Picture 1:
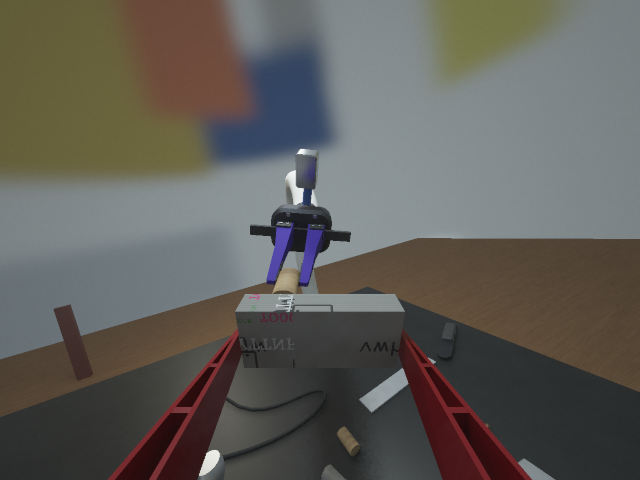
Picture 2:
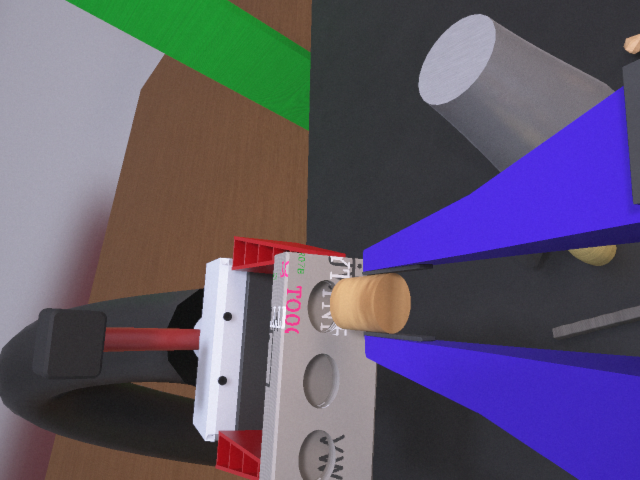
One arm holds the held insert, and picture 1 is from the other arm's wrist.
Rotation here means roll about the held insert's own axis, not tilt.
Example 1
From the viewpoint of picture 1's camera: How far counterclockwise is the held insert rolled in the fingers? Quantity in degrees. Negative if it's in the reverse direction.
4

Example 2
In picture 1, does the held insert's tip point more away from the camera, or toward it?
Toward

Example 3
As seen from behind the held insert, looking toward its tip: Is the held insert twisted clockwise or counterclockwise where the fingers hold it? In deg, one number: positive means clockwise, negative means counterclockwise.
4

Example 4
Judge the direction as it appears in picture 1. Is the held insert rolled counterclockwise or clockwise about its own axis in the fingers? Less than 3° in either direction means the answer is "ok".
Counterclockwise

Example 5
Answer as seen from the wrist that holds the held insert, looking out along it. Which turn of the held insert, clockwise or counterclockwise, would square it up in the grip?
Counterclockwise
